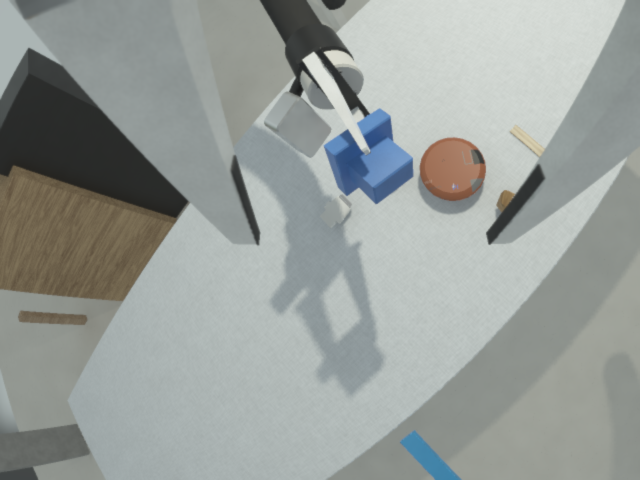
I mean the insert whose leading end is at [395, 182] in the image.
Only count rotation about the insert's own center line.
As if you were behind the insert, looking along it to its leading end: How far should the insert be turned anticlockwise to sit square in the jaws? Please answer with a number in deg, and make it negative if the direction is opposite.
-19
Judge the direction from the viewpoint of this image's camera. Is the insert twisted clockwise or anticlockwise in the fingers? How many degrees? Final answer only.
19 deg clockwise
